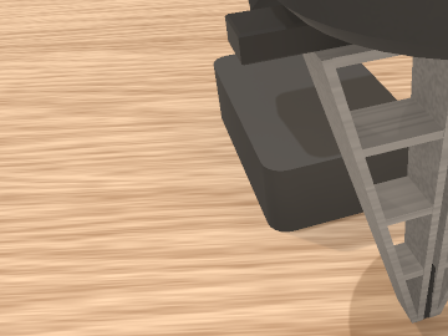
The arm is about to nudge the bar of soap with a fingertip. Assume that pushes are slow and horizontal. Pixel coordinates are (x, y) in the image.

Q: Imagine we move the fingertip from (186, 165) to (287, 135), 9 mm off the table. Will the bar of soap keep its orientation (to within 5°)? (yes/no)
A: yes
